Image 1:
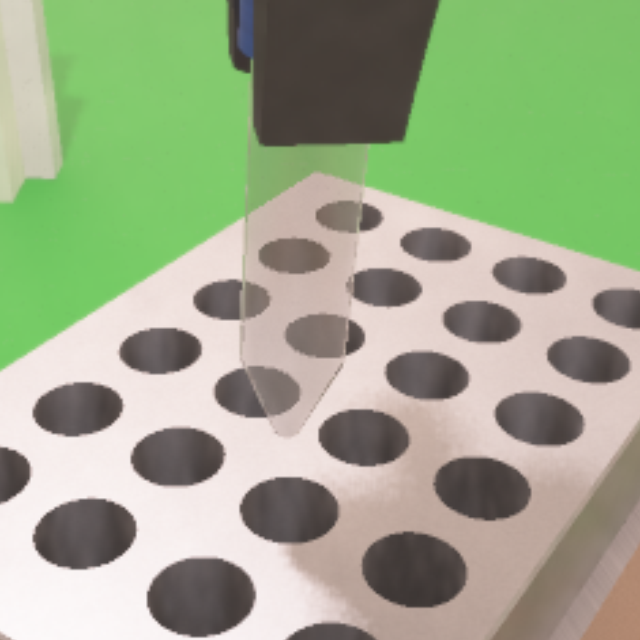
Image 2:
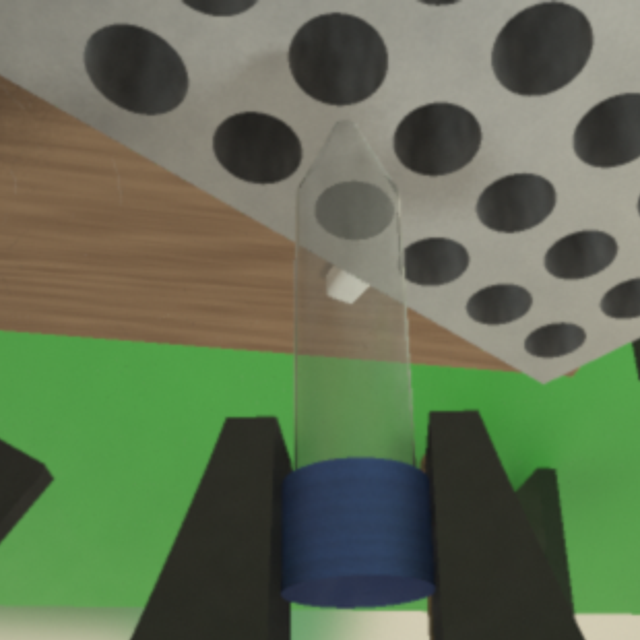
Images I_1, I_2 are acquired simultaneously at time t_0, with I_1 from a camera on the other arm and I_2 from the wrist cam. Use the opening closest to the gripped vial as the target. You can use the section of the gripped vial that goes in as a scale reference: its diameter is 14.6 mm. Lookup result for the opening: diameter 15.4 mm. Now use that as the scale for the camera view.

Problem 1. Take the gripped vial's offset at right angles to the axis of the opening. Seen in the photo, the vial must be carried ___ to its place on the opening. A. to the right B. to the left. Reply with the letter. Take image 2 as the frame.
B
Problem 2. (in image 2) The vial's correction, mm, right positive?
-1 mm
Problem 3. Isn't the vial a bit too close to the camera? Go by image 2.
Yes
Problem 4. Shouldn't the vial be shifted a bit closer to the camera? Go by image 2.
No
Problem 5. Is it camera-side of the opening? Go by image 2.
Yes.
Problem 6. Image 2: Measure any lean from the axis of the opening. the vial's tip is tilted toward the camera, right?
yes
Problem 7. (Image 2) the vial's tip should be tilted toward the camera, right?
no
